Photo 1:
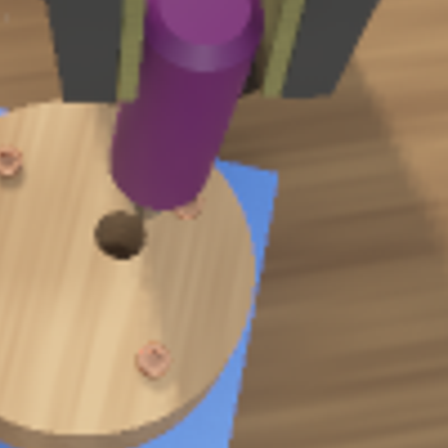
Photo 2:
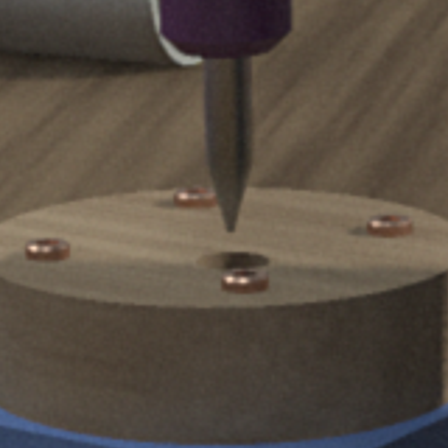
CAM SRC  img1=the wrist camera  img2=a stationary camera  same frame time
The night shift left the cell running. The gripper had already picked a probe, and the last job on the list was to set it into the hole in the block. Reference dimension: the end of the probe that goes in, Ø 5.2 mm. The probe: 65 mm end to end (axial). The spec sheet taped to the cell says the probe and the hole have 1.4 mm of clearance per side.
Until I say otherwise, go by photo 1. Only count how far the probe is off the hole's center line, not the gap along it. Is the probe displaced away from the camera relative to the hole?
Yes

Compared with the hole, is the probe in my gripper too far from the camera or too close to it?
It's too far from the camera.

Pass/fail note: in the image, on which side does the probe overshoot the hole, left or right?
Right

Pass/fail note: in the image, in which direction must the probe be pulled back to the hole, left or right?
Left
